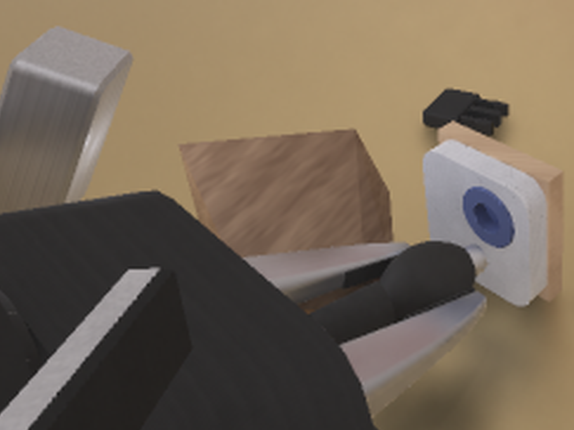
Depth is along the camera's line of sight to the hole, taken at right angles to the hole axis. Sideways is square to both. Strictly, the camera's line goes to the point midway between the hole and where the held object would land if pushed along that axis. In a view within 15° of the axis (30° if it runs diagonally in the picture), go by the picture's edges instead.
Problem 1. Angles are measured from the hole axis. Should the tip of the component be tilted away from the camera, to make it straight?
Yes

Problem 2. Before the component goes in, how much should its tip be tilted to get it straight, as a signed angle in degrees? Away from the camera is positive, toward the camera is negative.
+8°

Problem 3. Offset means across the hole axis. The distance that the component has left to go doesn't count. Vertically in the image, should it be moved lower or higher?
Higher

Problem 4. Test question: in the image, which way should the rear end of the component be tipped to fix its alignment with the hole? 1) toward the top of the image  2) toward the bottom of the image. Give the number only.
2

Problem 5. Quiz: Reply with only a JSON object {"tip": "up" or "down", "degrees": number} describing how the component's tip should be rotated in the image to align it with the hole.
{"tip": "up", "degrees": 11}

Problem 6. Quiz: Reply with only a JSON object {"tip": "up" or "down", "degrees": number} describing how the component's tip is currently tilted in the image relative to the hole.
{"tip": "down", "degrees": 11}
